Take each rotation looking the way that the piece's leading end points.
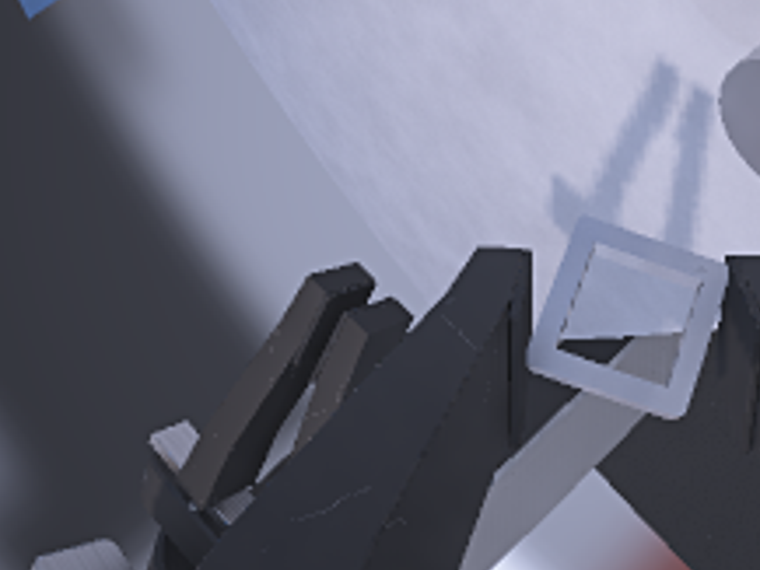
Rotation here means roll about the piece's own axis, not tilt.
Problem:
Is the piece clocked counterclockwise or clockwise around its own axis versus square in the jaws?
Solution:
clockwise
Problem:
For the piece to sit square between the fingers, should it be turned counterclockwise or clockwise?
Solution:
counterclockwise
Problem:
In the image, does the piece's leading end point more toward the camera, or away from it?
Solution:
away
